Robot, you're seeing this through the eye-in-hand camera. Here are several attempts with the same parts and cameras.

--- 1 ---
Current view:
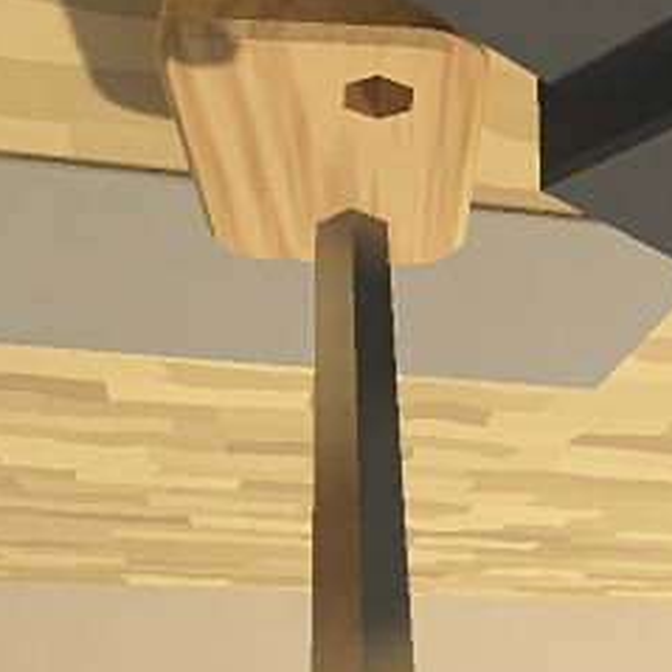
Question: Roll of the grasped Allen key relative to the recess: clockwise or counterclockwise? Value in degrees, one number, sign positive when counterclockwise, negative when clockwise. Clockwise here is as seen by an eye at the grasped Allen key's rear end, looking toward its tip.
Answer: 0
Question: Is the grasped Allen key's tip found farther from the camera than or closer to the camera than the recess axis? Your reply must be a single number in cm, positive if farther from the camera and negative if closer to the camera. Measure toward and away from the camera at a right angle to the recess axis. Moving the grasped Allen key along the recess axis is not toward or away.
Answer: -0.2
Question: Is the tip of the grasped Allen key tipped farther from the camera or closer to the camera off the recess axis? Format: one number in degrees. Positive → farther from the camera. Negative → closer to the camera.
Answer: +21
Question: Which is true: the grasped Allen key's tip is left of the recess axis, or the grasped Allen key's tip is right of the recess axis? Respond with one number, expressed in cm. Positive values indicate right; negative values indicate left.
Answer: -0.2
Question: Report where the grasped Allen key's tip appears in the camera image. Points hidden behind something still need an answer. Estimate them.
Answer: (352, 234)

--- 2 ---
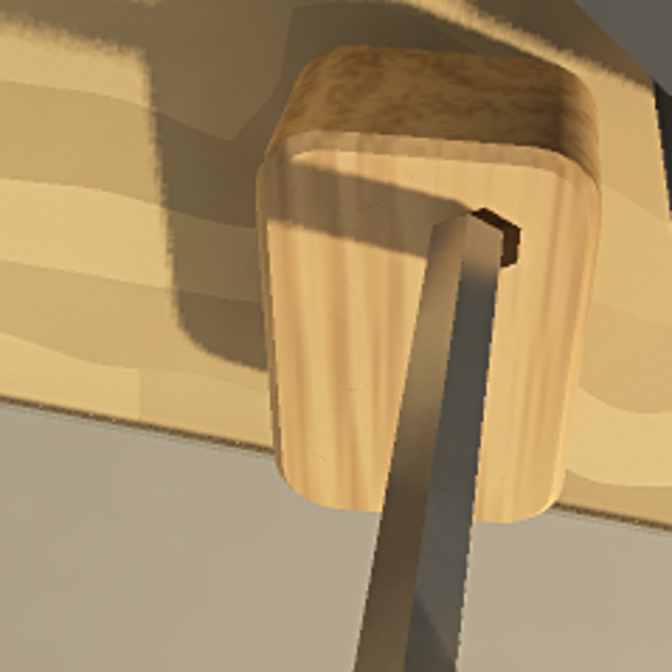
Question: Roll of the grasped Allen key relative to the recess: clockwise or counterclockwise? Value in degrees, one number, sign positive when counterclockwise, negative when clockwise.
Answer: 0
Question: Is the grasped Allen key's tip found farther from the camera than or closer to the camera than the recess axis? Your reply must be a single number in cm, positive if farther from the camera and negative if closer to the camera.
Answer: 0.0
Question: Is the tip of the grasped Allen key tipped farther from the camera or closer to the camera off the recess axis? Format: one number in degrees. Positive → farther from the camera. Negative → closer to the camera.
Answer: -7
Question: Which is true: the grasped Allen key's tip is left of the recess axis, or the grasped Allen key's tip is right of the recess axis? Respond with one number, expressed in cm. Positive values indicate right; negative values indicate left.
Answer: -0.2
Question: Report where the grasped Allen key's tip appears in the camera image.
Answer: (467, 240)

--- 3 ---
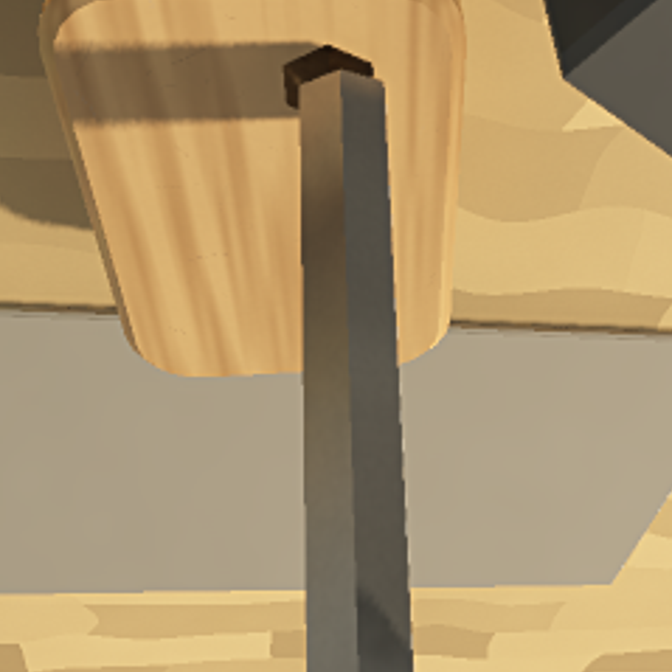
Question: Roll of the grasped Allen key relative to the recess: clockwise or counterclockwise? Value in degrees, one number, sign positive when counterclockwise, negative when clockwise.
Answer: +3
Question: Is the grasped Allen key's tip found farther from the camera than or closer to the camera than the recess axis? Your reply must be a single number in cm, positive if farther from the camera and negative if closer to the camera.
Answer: 0.0
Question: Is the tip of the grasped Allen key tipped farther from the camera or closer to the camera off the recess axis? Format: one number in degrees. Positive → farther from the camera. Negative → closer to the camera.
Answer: -17
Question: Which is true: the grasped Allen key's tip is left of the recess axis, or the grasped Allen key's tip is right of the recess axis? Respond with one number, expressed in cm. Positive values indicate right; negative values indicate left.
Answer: +0.1
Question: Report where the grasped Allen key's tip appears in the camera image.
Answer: (343, 91)
